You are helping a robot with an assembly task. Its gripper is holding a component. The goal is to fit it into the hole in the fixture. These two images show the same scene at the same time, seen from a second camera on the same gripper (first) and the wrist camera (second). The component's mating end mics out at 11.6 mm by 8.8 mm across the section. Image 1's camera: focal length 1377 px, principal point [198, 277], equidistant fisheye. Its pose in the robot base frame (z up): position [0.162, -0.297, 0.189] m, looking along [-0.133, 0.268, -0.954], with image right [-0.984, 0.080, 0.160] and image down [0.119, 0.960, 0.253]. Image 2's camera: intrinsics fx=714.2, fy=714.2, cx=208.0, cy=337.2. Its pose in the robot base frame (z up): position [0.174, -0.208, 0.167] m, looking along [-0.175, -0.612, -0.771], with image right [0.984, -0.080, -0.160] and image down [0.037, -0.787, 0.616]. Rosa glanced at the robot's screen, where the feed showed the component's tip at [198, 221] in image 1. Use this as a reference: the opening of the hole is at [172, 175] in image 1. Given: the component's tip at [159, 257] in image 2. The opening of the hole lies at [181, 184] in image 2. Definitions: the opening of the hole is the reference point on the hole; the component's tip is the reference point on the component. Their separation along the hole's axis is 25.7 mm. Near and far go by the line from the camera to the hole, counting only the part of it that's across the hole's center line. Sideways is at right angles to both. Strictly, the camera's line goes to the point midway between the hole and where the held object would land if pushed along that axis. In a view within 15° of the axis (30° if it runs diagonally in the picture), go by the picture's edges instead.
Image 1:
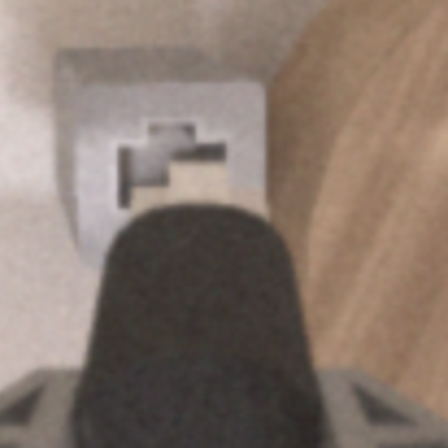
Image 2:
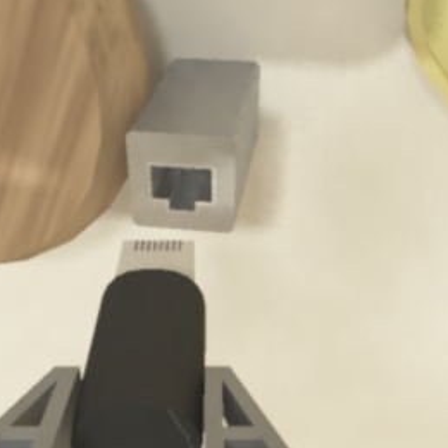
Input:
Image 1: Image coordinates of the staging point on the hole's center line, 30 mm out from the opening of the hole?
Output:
[220, 237]
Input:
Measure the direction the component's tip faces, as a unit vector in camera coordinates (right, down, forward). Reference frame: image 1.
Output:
[0.00, -0.33, 0.94]
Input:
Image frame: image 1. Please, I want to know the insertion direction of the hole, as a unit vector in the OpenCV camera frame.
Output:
[-0.16, -0.25, 0.95]
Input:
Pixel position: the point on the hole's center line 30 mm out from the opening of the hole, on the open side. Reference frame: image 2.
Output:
[146, 268]
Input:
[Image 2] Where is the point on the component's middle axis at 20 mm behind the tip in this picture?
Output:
[151, 323]
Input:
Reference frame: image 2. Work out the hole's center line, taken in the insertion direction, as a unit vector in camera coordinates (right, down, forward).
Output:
[0.16, -0.62, 0.77]
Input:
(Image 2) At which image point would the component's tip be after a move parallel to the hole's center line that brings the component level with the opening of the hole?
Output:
[187, 187]
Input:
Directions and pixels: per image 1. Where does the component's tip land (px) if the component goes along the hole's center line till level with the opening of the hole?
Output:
[160, 170]
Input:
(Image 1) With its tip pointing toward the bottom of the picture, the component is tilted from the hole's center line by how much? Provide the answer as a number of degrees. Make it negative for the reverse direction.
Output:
-4.6
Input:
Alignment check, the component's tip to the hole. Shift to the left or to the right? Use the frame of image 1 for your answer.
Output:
right
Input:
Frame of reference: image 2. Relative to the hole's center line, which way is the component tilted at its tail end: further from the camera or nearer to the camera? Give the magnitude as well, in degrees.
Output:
7.7 degrees nearer
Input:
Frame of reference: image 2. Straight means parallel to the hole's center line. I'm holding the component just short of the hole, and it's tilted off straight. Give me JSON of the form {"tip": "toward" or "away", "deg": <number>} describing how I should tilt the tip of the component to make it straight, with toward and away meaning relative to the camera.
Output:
{"tip": "toward", "deg": 7.7}
